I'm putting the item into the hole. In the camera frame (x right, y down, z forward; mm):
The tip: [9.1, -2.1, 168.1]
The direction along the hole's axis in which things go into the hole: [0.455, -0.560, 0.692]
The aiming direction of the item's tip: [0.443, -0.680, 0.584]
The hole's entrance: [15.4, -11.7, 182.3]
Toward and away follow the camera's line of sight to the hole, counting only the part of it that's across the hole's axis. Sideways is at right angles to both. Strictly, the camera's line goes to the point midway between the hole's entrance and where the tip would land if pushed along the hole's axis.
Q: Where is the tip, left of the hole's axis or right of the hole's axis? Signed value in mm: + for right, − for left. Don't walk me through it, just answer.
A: 1
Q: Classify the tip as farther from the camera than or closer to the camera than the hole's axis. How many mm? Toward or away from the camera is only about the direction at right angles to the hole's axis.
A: Closer, 2 mm
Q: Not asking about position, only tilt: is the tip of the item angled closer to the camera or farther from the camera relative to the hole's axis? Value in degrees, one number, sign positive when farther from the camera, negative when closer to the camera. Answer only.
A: -8.1
